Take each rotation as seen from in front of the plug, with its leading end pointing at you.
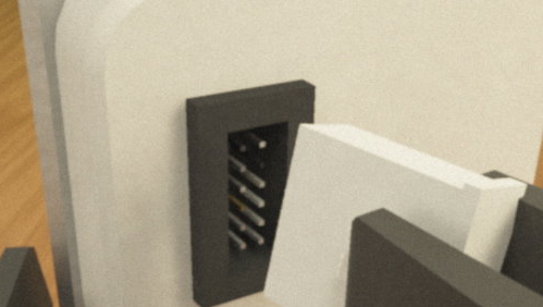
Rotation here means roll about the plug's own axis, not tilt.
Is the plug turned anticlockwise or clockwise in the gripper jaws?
anticlockwise
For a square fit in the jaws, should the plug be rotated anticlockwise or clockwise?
clockwise
